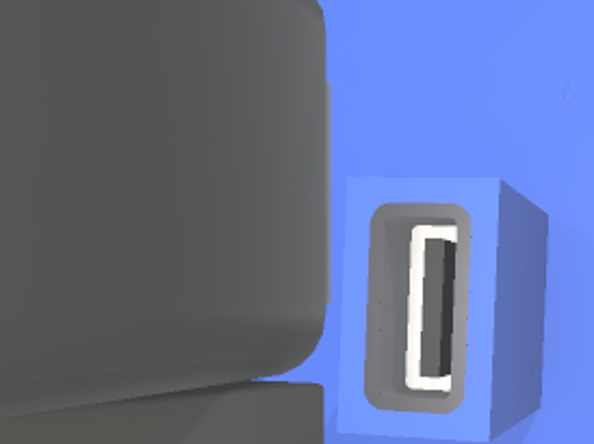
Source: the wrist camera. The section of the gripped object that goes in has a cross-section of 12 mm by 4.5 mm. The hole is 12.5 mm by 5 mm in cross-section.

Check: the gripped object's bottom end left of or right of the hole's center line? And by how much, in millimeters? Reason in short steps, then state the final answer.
Leading end at (289, 194), hole at (416, 307)
Gap along the axis ≈ 26.4 mm
Pushed straight in, it lands at (377, 221)
Its miss has a component of 39.2 px left
Scale that way ≈ 14.54 px/mm
Offset = 39.2 / 14.54 = 2.7 mm
So: Left, 2.7 mm
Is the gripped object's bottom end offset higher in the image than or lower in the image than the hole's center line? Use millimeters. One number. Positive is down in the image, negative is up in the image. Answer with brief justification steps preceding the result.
Leading end at (289, 194), hole at (416, 307)
Gap along the axis ≈ 26.4 mm
Pushed straight in, it lands at (377, 221)
Its miss has a component of 86.6 px up in the image
Scale that way ≈ 14.47 px/mm
Offset = 86.6 / 14.47 = 6.0 mm
So: -6.0
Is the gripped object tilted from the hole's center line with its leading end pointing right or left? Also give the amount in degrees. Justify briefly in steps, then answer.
Leading end at (289, 194)
30 mm back along its center line: (97, 135)
If it were straight, that would be at (97, 135)
The difference has a component of 0.0 px right
At about 26.12 px/mm, that's 0.0 / 26.12 = 0.0 mm
Its rear end leans asin(0.0 / 30) = 0° that way
So: 0°
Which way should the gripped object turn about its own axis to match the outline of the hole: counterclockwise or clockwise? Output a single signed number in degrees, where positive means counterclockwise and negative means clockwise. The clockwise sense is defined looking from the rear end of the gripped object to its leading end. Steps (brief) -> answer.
Across its leading end, its midline runs from (289, 306) to (289, 82)
Matched to the hole, that would run from (285, 305) to (294, 82)
So it's rolled about 2° counterclockwise
So: -2
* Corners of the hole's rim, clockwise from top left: (384, 216), (457, 217), (449, 400), (377, 395)
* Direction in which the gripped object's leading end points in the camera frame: [0.34, 0.00, 0.94]
